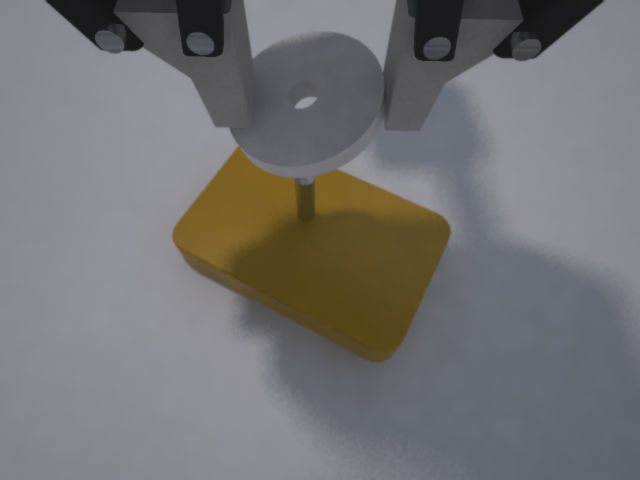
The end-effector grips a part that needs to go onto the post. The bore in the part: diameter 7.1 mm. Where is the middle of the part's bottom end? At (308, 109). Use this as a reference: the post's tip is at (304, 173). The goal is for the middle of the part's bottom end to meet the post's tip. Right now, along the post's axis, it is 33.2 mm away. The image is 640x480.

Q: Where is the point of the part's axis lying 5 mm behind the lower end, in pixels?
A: (302, 95)
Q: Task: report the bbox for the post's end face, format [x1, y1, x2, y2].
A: [299, 168, 310, 178]
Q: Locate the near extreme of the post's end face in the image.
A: (304, 178)
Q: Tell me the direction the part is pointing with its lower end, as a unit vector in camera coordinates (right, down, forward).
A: [0.23, 0.35, 0.91]
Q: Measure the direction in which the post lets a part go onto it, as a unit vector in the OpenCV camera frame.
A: [-0.02, 0.46, 0.89]
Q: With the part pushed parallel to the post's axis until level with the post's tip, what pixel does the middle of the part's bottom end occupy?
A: (309, 190)
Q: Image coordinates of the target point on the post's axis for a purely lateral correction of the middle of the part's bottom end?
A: (302, 90)
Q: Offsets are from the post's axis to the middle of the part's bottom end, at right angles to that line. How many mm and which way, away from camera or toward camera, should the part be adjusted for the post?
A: 6 mm away from the camera.
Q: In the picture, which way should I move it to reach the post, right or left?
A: left
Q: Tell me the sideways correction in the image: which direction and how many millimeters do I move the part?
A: Left, 1 mm
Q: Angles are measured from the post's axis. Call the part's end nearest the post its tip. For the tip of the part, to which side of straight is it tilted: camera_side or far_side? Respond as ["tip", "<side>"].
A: ["tip", "far_side"]
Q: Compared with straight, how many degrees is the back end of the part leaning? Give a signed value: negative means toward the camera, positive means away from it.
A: -5.9°
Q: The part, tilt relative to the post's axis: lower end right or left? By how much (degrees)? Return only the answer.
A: Right, 14.5 degrees
